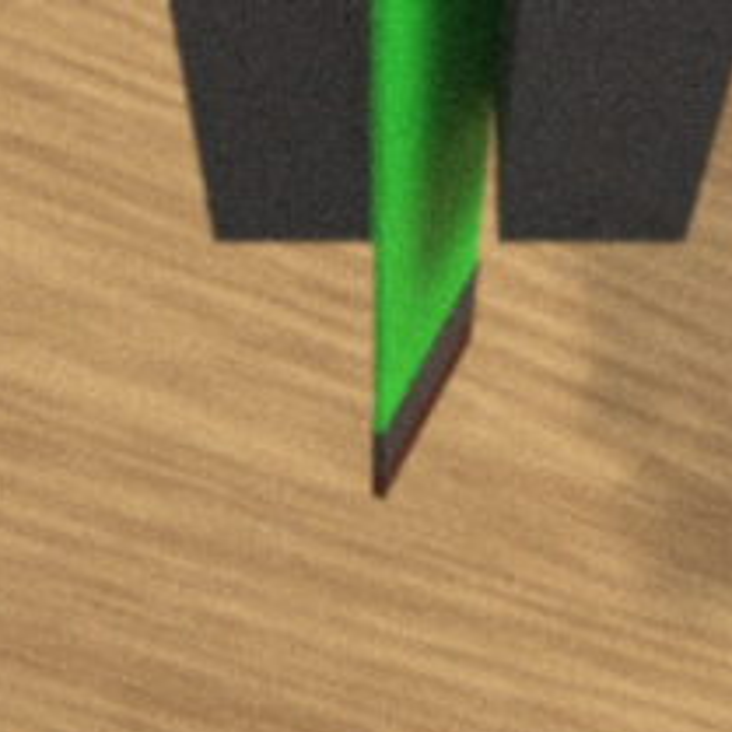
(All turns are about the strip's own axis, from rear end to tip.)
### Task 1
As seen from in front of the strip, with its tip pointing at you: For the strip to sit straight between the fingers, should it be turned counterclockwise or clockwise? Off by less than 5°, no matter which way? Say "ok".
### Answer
Clockwise
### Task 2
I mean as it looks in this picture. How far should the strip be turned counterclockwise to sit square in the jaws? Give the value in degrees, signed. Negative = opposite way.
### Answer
25.9
